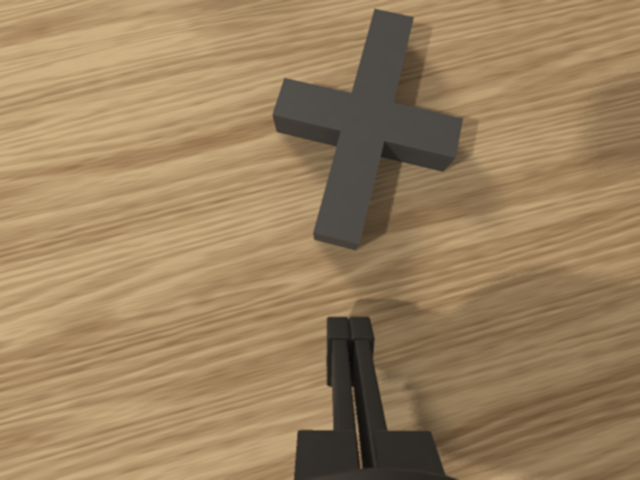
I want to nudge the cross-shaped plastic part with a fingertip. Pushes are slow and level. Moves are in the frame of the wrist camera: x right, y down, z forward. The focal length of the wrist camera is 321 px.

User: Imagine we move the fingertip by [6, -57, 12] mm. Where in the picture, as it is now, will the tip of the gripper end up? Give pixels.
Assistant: [357, 217]

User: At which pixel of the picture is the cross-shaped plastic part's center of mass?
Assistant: [365, 125]

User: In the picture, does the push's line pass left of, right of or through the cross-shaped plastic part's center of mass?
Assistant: Through it

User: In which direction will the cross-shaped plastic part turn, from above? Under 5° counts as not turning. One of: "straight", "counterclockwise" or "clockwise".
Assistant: straight

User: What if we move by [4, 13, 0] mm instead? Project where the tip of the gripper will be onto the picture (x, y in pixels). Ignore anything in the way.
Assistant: [355, 368]

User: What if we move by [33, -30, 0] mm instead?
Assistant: [419, 273]
